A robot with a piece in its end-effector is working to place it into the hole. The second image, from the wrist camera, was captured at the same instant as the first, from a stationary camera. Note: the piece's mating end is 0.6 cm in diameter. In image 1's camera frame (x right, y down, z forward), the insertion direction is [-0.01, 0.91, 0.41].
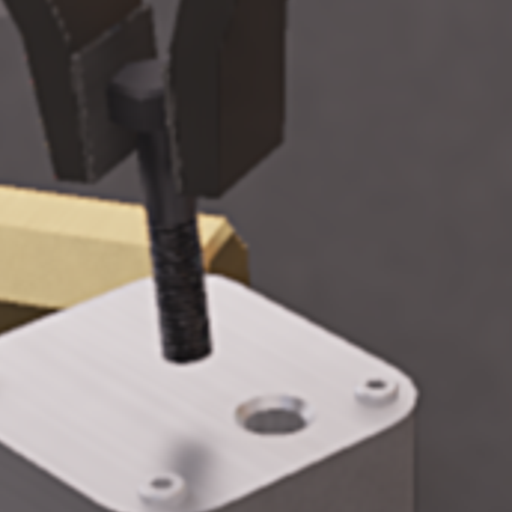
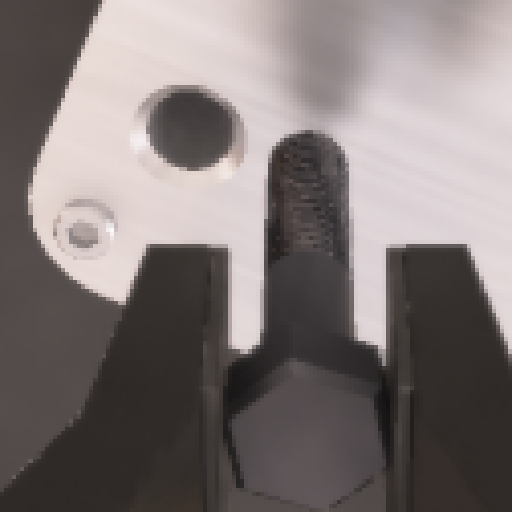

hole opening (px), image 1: (274, 415)
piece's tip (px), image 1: (187, 354)
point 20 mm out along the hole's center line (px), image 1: (272, 251)
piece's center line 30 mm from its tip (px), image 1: (158, 98)
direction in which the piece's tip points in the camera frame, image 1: [0.07, 0.92, 0.38]
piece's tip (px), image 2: (307, 164)
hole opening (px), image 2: (188, 137)
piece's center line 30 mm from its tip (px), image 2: (308, 413)
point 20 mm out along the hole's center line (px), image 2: (143, 275)
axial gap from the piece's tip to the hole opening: 6 mm
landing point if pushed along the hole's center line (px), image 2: (314, 127)
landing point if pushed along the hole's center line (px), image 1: (189, 401)
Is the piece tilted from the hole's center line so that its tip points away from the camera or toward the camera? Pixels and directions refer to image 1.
toward
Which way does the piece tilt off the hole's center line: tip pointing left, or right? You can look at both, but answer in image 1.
right
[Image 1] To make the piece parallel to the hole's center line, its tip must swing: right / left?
left
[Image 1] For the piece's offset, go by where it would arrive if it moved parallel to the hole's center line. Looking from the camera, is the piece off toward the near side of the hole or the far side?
Far side
